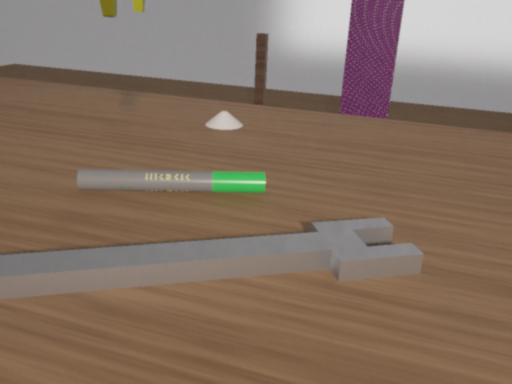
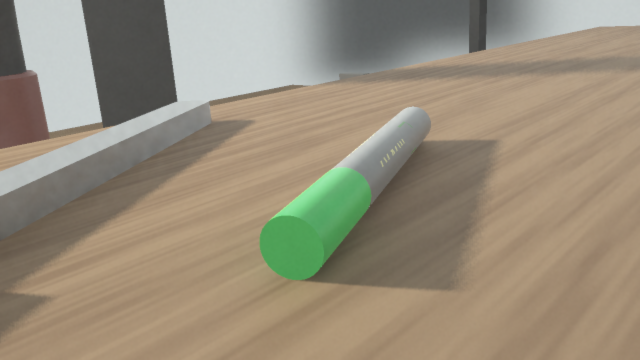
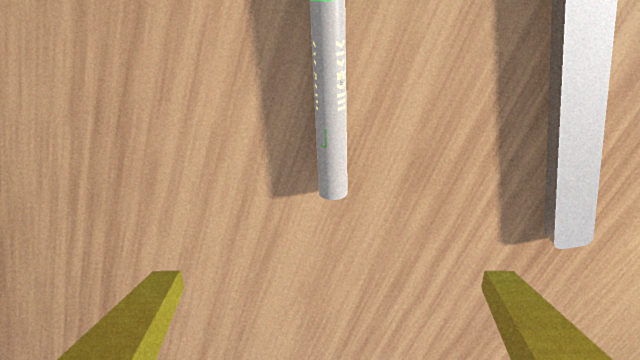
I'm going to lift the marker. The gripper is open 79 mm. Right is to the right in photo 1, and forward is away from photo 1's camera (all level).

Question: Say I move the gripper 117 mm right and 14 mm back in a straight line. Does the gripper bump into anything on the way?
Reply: No
